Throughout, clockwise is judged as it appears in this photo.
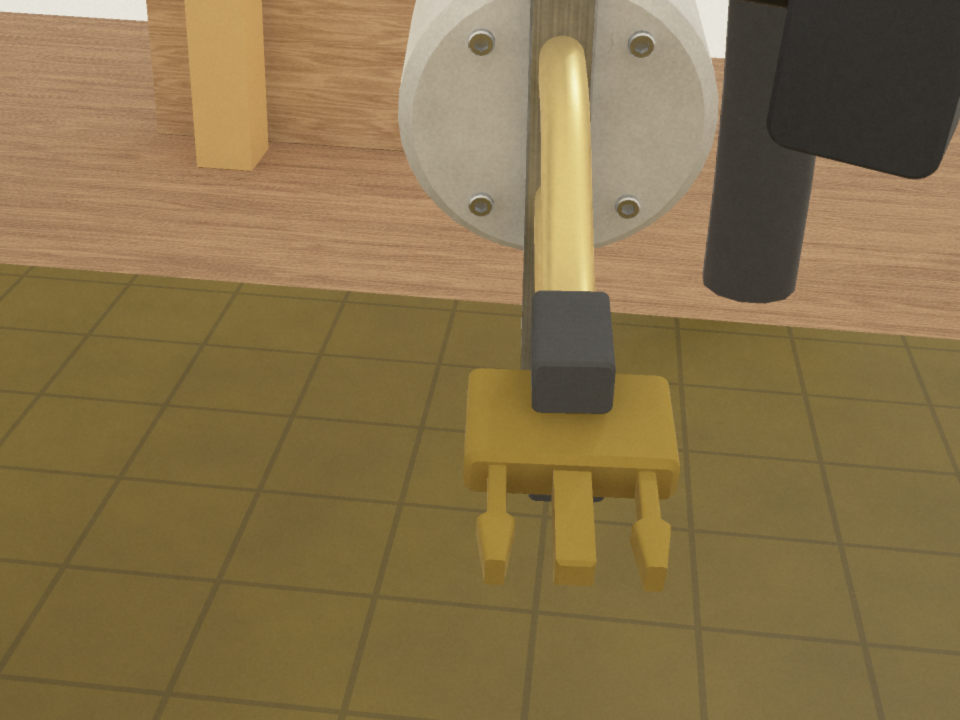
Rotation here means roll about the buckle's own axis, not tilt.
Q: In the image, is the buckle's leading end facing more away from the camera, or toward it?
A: Toward

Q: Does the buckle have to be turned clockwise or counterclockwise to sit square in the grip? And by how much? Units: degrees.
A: Counterclockwise, 2 degrees

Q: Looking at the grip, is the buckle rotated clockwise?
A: Yes
